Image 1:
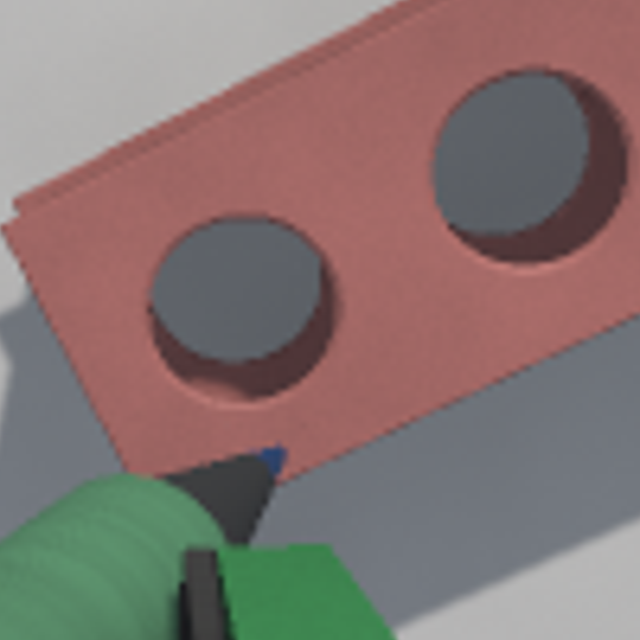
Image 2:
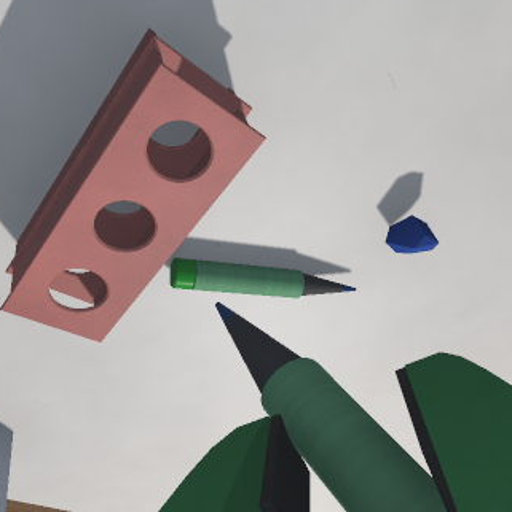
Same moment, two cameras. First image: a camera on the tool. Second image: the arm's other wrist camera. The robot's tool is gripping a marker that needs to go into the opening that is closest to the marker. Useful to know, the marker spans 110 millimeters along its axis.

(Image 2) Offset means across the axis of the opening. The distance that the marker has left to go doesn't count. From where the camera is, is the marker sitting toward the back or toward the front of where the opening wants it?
back
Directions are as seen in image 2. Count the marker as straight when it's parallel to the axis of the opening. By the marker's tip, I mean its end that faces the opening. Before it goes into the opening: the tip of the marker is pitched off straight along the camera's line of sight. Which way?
Away from the lens
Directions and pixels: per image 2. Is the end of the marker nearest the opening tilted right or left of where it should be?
left
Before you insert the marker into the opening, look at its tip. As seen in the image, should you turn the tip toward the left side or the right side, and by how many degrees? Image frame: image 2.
The right side, 18.3 degrees
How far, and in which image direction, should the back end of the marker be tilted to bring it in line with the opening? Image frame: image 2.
18.3° to the left
